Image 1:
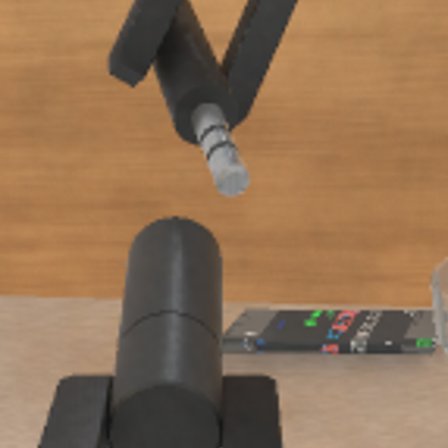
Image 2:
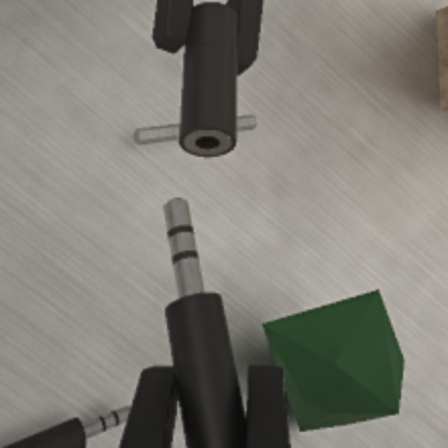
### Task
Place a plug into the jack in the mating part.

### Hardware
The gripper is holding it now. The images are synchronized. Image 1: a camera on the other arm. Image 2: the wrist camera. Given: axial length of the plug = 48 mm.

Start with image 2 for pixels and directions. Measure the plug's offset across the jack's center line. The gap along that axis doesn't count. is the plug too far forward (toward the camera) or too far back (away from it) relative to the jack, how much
too far forward, 3.9 mm

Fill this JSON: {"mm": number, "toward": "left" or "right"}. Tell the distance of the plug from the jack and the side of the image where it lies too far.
{"mm": 4.3, "toward": "left"}

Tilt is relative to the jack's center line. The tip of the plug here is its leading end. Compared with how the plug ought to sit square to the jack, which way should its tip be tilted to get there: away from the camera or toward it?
Away from the camera

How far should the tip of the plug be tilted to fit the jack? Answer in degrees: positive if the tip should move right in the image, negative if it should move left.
+13°

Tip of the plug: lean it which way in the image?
Right
